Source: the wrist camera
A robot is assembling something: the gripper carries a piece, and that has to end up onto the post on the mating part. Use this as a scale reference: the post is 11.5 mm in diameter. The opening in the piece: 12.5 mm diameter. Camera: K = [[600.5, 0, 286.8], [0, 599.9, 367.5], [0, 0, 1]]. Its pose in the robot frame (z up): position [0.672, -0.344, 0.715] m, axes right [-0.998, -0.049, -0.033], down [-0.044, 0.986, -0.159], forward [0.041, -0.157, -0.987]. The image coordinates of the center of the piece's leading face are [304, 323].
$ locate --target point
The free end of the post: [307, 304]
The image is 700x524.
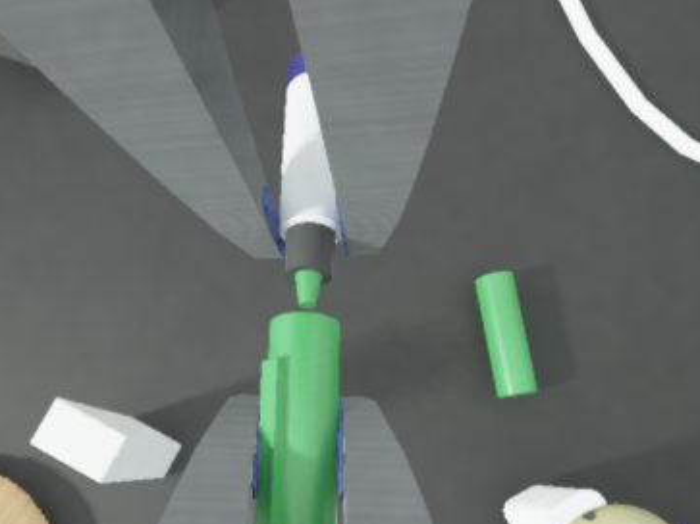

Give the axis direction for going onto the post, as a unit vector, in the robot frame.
[0.00, -0.99, -0.14]
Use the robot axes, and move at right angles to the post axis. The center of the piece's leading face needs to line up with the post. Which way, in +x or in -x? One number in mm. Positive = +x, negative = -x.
-0.4
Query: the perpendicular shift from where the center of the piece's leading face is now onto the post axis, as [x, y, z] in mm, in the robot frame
[-0.4, -0.6, 4.0]
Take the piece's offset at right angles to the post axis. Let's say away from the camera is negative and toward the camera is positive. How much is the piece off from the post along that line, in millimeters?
-4.0 mm
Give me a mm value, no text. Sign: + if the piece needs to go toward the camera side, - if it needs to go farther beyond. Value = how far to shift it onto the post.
4.0
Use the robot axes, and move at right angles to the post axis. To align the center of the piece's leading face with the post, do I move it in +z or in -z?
+z
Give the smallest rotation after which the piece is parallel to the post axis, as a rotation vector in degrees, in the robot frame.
[1, 0, -1]
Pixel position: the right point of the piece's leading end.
[338, 324]
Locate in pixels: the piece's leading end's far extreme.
[304, 334]
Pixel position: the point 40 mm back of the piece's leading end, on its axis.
[300, 508]
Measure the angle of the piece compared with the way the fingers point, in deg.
29°
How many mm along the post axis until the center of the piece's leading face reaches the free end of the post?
2.8 mm
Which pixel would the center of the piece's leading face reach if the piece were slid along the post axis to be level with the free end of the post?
[305, 311]
